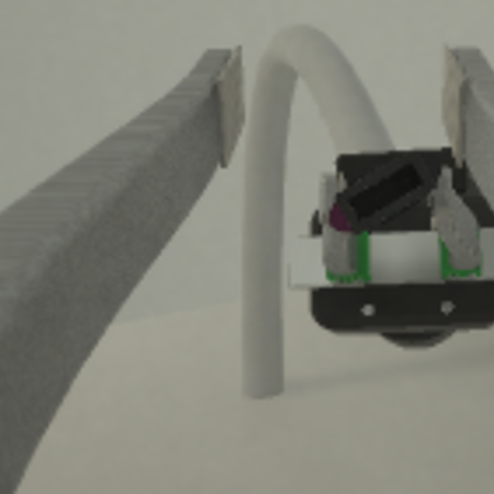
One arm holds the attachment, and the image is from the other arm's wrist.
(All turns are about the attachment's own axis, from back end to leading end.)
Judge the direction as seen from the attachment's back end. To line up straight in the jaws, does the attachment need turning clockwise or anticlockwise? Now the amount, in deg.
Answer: 27 degrees anticlockwise
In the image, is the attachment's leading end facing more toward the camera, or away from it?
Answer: Toward
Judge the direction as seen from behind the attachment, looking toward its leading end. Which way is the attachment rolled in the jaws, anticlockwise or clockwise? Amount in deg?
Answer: 27 degrees clockwise
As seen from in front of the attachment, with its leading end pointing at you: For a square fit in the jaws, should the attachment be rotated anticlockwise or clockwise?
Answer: Clockwise
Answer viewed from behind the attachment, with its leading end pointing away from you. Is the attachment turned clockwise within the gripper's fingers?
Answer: Yes
